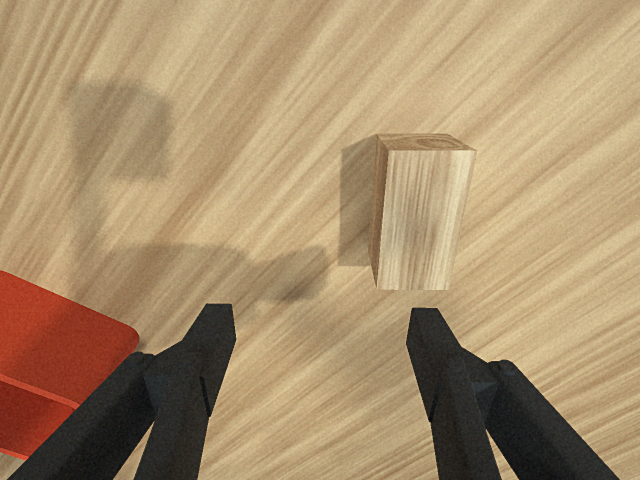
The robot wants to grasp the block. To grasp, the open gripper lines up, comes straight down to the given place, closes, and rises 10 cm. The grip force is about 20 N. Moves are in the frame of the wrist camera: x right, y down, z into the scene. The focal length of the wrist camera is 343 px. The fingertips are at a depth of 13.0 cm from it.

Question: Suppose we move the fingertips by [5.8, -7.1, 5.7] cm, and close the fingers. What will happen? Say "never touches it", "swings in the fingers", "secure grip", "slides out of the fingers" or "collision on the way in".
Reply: secure grip

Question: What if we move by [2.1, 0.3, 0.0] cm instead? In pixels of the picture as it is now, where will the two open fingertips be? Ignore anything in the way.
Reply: [290, 330] and [464, 333]

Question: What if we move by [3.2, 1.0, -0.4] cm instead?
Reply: [318, 352] and [499, 356]

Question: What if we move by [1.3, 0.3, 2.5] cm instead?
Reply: [277, 315] and [423, 319]

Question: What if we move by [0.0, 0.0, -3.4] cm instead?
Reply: [203, 352] and [440, 357]
